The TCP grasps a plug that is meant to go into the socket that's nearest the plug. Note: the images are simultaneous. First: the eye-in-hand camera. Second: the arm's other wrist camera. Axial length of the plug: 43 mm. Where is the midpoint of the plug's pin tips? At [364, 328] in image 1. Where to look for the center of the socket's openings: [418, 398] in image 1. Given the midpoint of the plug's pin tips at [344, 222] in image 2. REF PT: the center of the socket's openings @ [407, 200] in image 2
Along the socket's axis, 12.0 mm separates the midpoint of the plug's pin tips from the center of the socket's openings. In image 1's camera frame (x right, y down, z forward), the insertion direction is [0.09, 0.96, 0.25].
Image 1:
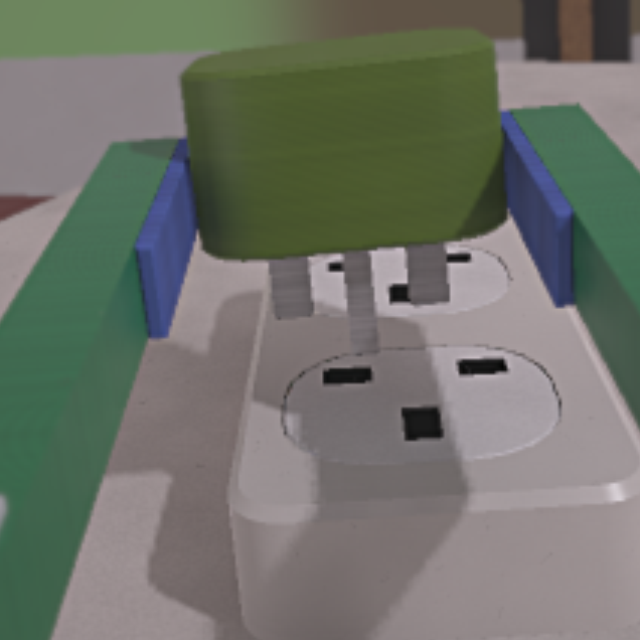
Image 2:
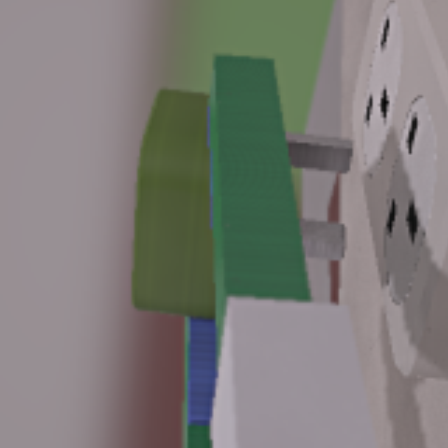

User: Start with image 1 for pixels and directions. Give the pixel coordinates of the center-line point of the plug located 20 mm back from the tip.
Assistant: [351, 202]

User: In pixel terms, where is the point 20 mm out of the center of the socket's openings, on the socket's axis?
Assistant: [410, 278]

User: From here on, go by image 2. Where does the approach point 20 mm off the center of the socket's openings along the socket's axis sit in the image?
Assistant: [313, 191]

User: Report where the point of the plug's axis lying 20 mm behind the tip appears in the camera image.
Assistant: [251, 211]

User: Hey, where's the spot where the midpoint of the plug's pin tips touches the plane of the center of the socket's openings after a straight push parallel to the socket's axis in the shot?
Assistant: [399, 228]

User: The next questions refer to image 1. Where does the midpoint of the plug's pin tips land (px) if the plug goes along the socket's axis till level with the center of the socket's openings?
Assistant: [369, 399]

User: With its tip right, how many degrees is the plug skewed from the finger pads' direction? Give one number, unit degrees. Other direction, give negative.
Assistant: 1

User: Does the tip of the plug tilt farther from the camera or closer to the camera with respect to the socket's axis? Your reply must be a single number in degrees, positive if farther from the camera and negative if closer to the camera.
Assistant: -4

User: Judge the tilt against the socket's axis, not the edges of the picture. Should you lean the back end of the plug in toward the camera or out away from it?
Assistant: toward

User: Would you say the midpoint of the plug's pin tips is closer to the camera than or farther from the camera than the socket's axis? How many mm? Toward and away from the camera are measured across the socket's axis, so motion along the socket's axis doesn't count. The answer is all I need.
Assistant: 0.7 mm farther

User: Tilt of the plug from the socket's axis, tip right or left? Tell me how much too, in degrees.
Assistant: 1 degree right
